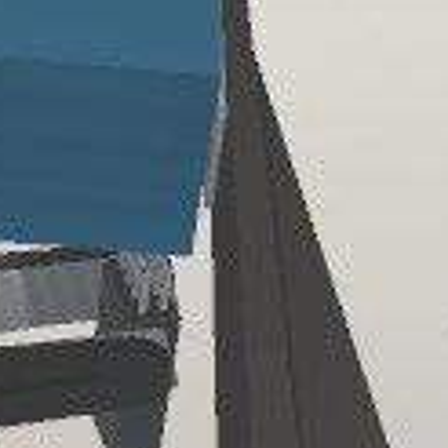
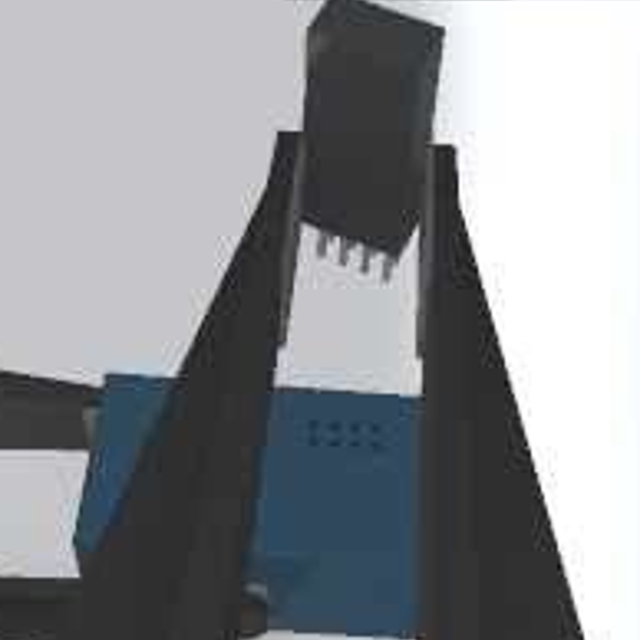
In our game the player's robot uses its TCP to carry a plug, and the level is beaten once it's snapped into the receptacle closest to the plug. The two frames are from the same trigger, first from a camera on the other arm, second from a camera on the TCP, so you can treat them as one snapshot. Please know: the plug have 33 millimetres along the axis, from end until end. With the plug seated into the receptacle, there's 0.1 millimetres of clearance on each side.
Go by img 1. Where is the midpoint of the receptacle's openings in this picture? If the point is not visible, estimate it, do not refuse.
(122, 53)
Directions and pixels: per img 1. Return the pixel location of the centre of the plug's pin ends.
(146, 250)
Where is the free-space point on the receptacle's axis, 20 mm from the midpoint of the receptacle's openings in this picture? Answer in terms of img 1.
(107, 195)
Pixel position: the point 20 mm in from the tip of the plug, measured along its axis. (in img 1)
(131, 365)
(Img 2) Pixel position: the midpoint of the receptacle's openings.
(345, 434)
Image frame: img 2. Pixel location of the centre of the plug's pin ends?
(358, 258)
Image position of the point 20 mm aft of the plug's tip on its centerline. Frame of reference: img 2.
(368, 130)
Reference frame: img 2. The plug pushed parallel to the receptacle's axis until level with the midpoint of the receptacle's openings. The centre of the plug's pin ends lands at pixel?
(347, 399)
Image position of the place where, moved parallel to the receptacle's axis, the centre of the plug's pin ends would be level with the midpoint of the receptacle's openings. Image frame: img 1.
(172, 58)
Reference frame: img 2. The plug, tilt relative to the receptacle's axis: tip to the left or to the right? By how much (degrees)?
0°
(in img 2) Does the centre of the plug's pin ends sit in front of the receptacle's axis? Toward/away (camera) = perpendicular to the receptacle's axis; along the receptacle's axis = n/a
No
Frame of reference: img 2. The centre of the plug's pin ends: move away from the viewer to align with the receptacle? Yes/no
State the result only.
No
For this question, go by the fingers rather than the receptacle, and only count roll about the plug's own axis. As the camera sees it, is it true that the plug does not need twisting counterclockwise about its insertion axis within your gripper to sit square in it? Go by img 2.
No
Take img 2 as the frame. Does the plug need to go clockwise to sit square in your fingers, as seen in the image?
No
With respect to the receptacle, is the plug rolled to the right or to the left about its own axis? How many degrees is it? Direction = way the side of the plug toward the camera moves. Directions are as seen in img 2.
20° left
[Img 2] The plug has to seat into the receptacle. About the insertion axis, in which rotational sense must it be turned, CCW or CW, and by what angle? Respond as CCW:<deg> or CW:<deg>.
CCW:20
